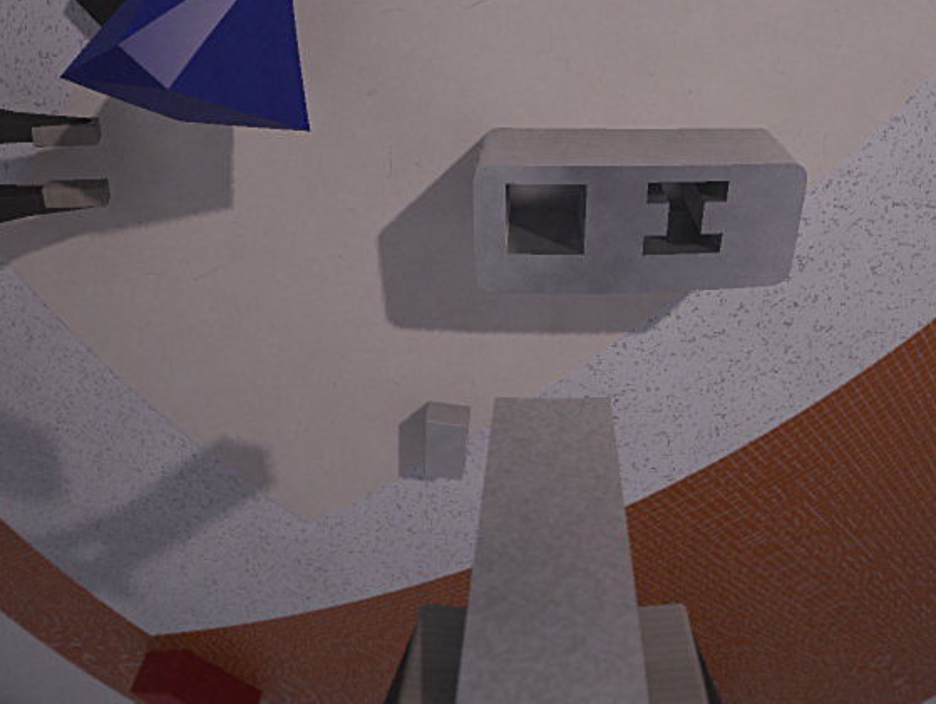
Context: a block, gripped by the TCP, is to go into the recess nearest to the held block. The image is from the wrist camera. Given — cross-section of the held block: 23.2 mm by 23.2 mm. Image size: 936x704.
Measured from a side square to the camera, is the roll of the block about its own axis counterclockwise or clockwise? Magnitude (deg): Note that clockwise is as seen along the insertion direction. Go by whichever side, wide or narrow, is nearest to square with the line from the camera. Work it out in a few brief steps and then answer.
Across its tip, its midline runs from (499, 436) to (605, 436)
Square to the camera, that would run from (499, 436) to (605, 436)
So it's rolled about 0°
Final answer: 0 deg
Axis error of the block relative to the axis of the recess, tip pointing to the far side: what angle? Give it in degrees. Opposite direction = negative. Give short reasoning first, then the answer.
If it were straight, the block would be seen about 47° from end-on
It's seen about 42° from end-on
Its rear end leans 47 - 42 = 5° to the near side, so its tip points to the far side
Final answer: 5
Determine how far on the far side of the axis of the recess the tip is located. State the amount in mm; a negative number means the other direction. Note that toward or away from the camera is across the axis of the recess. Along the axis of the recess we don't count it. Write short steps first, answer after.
Tip at (552, 437), recess at (545, 220)
Gap along the axis ≈ 77.8 mm
Pushed straight in, it lands at (547, 254)
Its miss has a component of 34.5 px to the far side
Scale that way ≈ 2.81 px/mm
Offset = 34.5 / 2.81 = 12.3 mm
Final answer: 12.3
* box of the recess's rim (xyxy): [505, 183, 587, 254]
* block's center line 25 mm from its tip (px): (552, 524)
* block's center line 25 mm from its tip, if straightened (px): (555, 531)
